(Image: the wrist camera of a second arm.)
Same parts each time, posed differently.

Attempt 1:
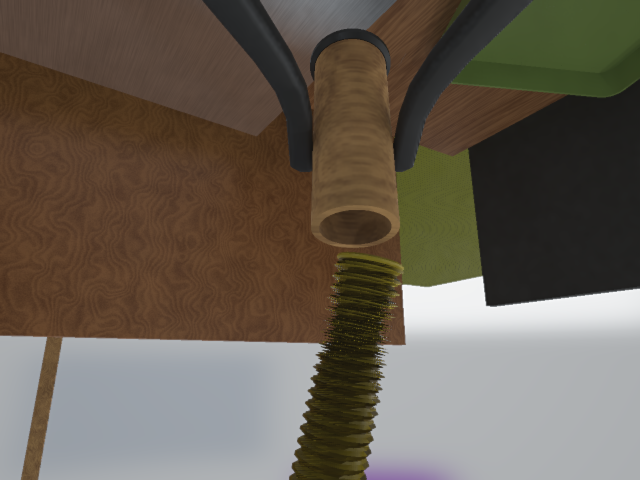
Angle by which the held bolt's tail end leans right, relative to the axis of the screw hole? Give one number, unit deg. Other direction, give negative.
-13
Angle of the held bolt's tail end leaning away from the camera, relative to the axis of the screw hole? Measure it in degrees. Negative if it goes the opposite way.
15
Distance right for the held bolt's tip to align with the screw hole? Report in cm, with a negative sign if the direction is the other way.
-0.33
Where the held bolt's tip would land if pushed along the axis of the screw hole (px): [368, 226]

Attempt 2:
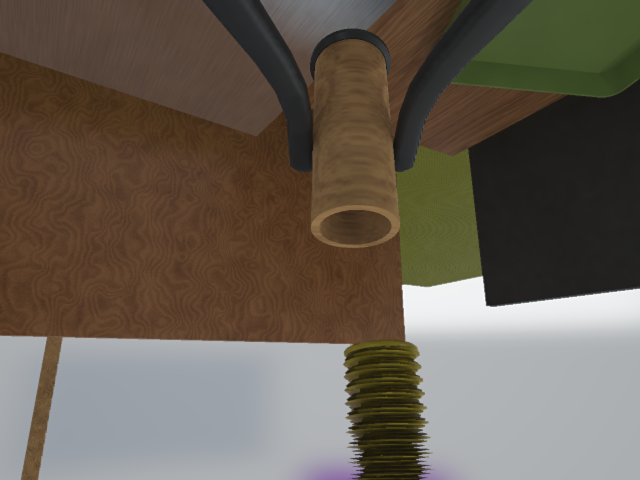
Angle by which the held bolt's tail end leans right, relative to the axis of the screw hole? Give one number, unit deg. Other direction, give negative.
2
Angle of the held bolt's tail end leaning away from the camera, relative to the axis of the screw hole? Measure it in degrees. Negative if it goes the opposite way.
-3
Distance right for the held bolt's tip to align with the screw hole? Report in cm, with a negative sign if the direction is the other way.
-0.45
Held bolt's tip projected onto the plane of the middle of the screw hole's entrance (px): [373, 228]
